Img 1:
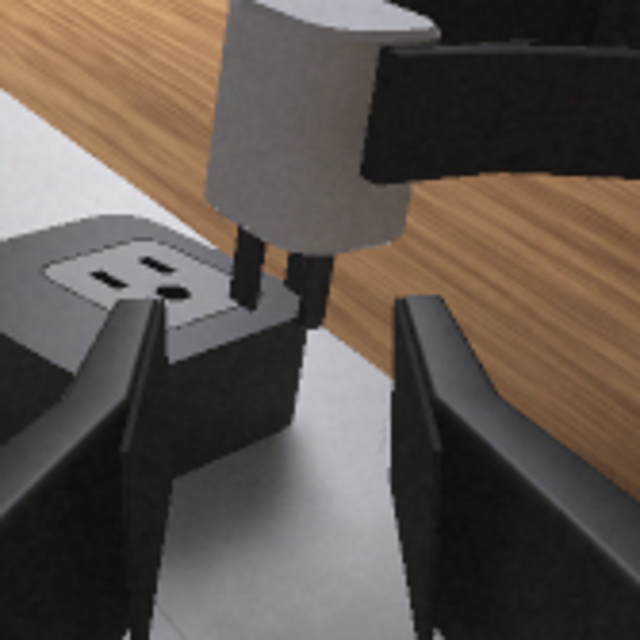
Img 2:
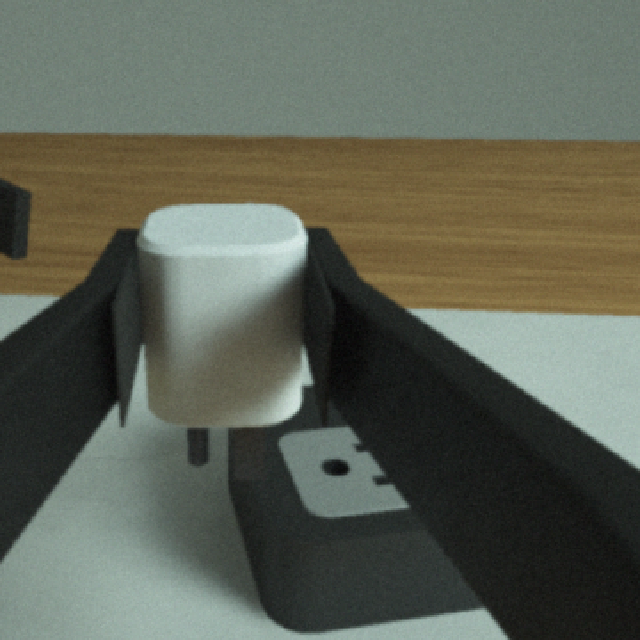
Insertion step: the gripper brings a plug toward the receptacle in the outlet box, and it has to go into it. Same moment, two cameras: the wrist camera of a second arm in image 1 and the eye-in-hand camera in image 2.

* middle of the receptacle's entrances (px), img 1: [151, 281]
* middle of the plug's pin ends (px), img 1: [288, 310]
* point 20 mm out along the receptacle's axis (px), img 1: [161, 183]
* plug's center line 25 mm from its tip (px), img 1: [309, 177]
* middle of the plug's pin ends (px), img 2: [225, 461]
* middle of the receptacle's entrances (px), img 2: [359, 464]
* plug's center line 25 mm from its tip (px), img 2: [223, 361]
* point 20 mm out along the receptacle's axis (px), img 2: [365, 390]
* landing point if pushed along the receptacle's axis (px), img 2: [225, 484]
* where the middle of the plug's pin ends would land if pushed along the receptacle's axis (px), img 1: [283, 343]
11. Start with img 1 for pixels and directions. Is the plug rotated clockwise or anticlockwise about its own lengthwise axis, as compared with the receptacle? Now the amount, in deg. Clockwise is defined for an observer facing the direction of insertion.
10° clockwise
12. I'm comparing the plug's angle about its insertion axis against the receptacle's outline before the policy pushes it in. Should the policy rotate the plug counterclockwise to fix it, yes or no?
Yes.
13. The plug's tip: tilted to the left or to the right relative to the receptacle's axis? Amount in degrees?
0°
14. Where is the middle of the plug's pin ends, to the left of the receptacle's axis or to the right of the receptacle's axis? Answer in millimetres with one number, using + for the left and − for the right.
-25
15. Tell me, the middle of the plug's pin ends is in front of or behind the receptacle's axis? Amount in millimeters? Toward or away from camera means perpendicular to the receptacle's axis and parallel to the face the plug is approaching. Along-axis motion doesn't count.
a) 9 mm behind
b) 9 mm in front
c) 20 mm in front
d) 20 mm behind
c
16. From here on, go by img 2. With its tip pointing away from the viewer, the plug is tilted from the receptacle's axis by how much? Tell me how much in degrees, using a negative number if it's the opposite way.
0
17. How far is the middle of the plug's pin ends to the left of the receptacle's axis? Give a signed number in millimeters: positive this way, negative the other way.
+30
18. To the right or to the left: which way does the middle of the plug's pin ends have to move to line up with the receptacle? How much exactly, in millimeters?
30 mm right
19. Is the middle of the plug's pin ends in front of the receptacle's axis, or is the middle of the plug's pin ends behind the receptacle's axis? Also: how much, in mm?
11 mm in front
